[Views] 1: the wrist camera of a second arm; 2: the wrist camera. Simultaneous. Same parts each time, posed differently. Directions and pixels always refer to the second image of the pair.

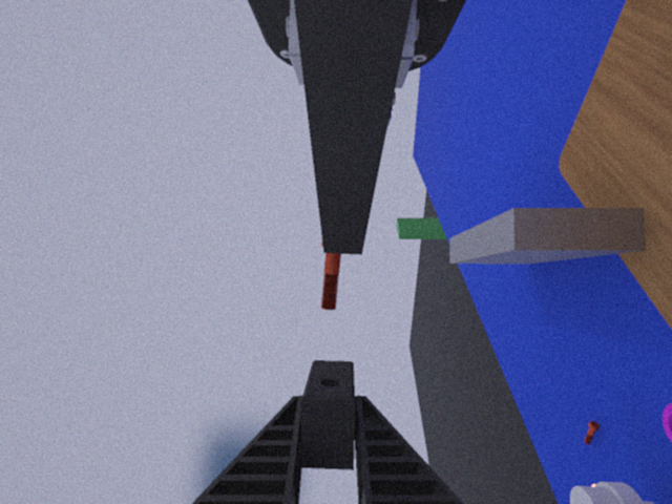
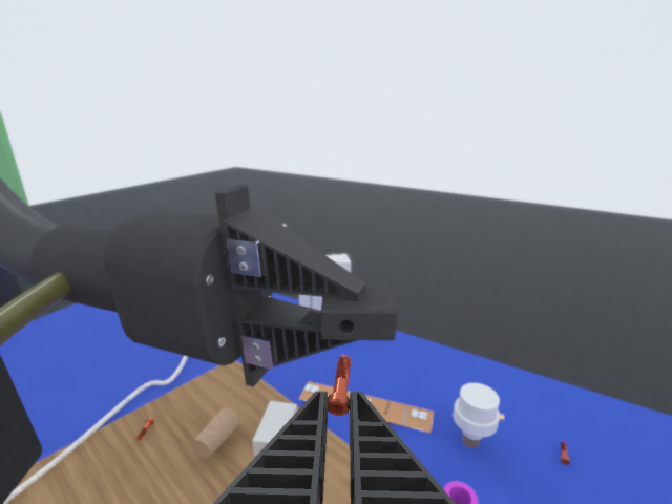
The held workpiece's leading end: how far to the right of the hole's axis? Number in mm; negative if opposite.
-0.7
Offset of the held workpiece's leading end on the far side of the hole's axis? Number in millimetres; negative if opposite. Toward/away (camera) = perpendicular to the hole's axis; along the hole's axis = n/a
-1.1
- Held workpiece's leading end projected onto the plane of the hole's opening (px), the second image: (344, 324)

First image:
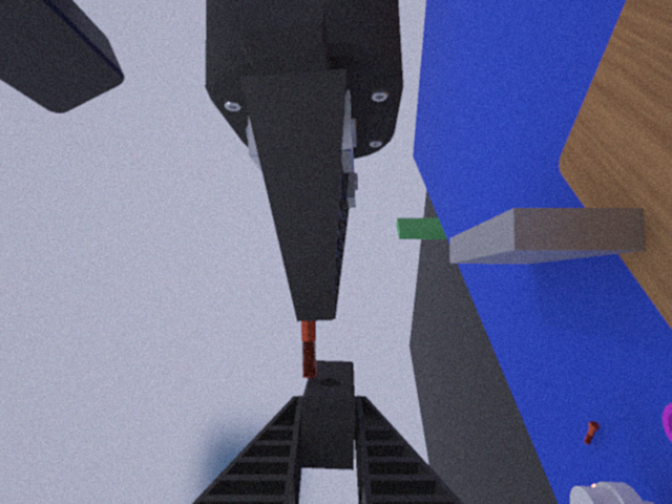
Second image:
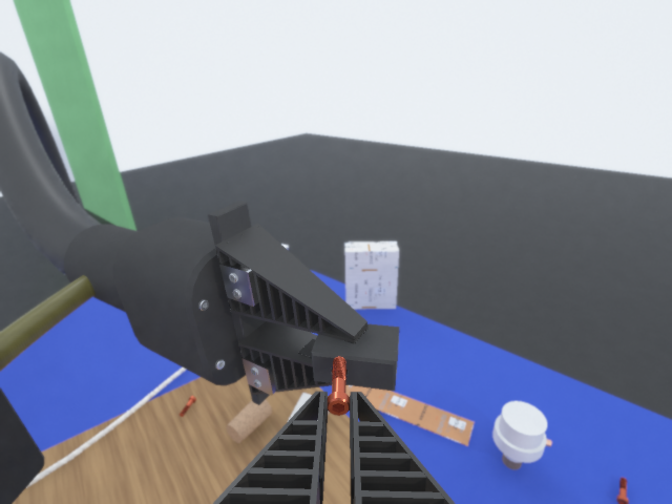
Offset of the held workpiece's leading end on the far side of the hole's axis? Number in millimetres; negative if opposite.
-6.8
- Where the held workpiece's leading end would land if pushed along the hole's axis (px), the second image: (340, 359)

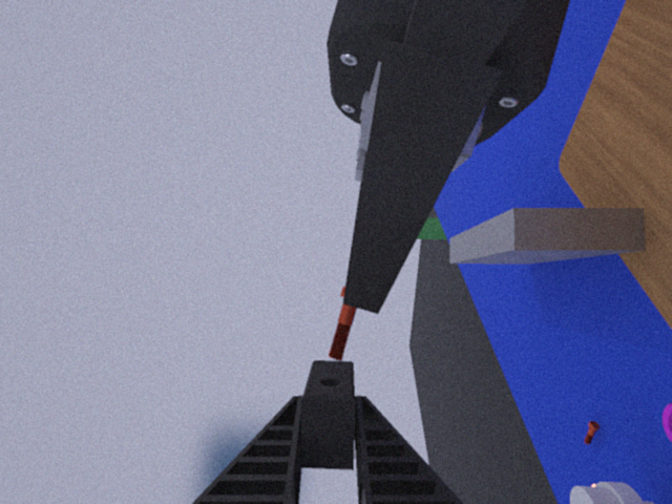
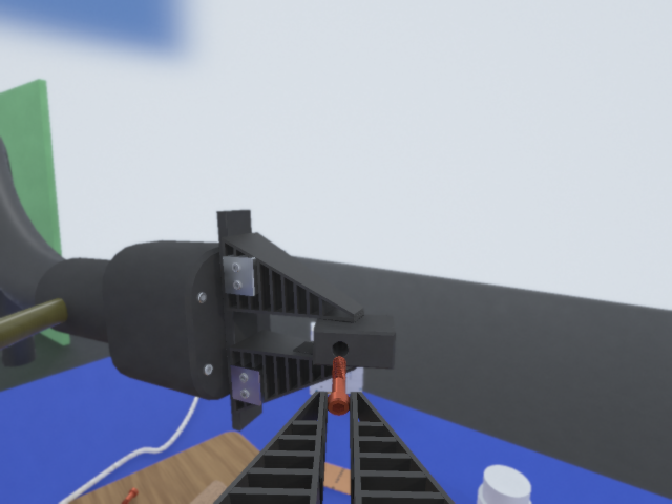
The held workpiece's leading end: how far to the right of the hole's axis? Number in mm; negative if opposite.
+0.5
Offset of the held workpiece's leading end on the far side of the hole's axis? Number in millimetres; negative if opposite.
+1.1
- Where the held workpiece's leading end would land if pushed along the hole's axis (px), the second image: (341, 352)
